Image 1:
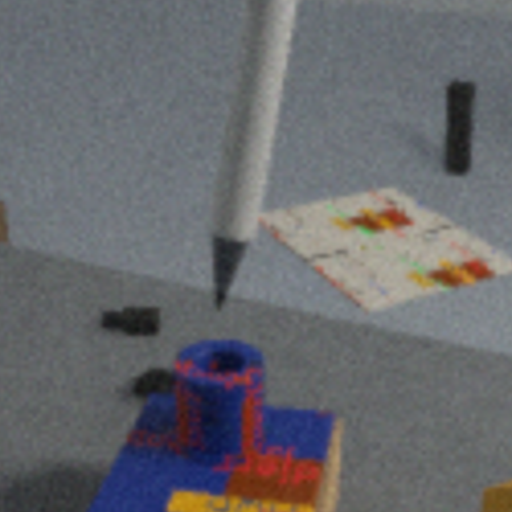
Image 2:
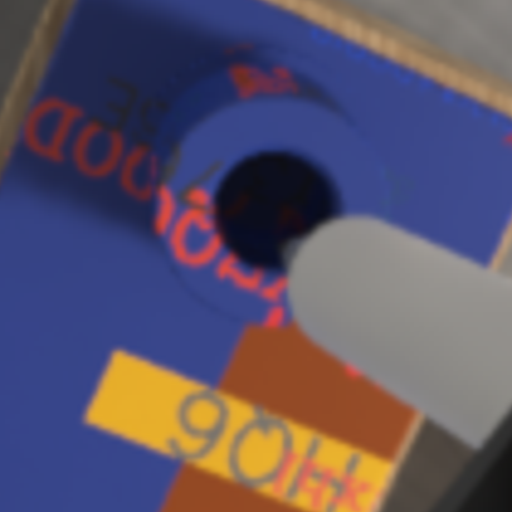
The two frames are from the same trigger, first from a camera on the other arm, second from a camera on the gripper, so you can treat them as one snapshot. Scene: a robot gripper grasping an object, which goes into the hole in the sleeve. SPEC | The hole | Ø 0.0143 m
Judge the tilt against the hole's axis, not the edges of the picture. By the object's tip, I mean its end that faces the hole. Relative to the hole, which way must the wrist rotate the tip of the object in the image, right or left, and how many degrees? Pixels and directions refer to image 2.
Right, 11.9 degrees
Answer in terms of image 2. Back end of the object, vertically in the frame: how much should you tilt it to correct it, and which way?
3.1°, down
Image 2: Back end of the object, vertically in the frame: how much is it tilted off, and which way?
3.1°, up
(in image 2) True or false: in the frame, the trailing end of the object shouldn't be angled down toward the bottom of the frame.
False
